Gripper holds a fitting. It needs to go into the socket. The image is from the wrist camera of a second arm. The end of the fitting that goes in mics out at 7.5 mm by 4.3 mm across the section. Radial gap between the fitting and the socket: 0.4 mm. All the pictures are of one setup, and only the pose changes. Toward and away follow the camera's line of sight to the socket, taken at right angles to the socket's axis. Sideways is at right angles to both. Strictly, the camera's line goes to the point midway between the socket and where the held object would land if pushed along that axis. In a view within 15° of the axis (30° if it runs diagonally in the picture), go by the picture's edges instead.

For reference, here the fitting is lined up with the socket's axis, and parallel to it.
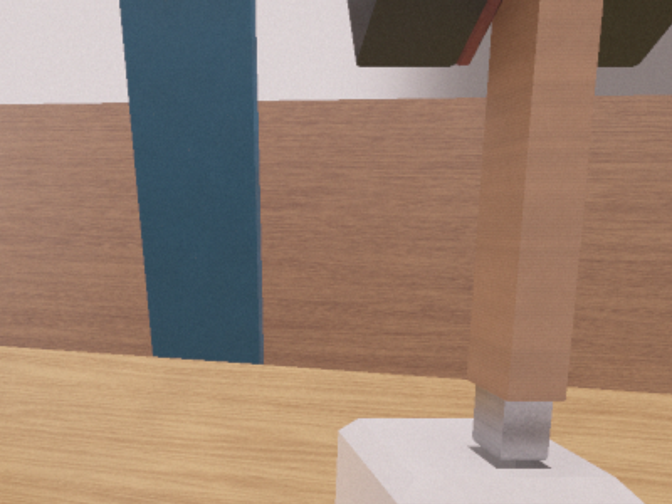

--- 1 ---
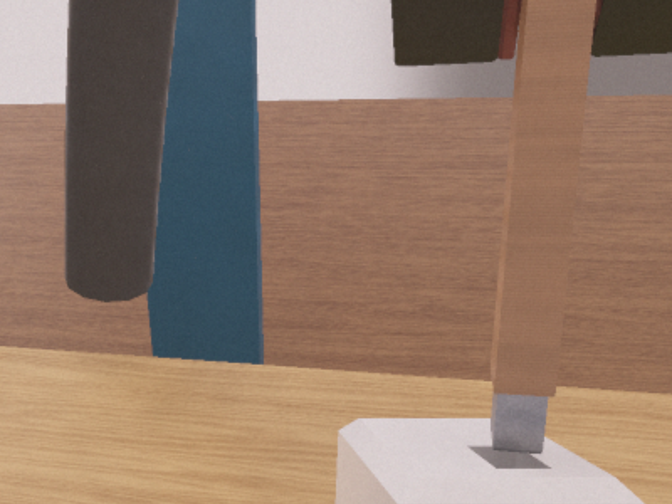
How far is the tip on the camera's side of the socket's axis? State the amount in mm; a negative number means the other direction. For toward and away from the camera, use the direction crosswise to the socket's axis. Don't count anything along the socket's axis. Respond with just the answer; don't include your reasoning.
-1.5
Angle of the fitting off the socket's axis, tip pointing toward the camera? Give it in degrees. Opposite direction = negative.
-2
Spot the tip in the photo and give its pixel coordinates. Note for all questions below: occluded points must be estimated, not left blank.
[514, 441]
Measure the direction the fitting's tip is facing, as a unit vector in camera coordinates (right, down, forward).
[0.01, 0.97, 0.25]

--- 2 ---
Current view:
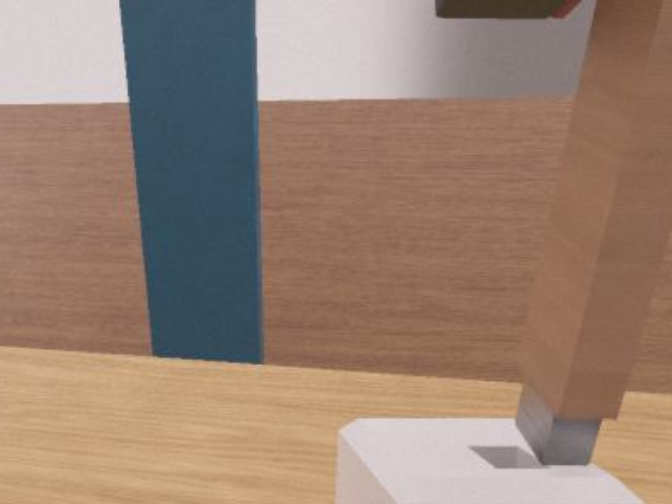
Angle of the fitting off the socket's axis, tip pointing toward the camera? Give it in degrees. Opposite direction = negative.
-15
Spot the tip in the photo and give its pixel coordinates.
[549, 445]
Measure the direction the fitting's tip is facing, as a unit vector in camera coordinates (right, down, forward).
[-0.01, 0.88, 0.47]
